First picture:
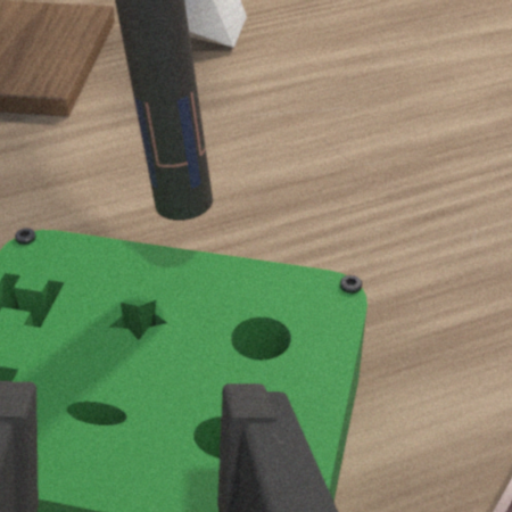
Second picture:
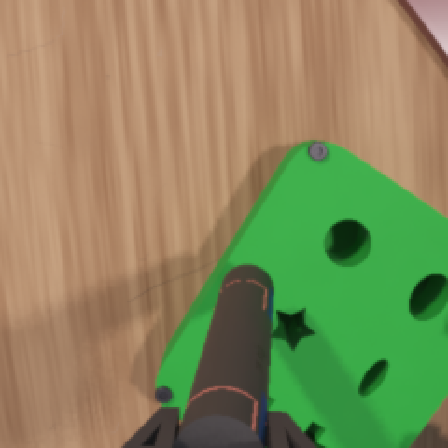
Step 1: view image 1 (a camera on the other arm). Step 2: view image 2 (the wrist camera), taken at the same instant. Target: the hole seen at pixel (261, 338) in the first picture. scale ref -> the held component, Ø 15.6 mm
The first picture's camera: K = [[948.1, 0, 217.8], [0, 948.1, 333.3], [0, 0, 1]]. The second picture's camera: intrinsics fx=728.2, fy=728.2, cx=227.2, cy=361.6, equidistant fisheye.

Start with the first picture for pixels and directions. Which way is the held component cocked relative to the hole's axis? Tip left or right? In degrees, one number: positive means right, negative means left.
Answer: +4.6
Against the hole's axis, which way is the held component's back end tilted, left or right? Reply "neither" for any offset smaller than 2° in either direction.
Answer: left
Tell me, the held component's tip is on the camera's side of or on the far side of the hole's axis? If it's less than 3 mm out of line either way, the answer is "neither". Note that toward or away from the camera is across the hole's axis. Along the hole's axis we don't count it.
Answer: far side
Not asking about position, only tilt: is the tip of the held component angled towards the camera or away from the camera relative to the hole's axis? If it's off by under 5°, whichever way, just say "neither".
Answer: neither
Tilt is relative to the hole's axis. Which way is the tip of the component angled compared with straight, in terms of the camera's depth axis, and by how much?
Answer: Toward the camera, 2.6°
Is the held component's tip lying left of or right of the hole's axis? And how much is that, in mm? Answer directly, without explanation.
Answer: left, 19 mm
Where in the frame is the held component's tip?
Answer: [184, 203]
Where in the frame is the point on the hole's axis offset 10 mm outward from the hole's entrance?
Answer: [261, 310]
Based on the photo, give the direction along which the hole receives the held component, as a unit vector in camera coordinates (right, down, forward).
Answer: [0.03, 0.70, 0.72]
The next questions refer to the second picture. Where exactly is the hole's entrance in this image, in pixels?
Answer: [347, 243]
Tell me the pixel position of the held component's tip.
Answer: [247, 289]
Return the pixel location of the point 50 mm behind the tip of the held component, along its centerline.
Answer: [236, 352]
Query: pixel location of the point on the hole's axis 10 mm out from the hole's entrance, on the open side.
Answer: [352, 248]
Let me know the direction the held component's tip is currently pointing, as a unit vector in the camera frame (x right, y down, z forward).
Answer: [0.07, -0.38, 0.92]
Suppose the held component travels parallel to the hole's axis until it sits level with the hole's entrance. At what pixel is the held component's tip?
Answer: [246, 273]
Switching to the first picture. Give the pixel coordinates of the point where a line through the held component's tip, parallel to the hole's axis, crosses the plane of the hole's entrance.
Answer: [188, 267]
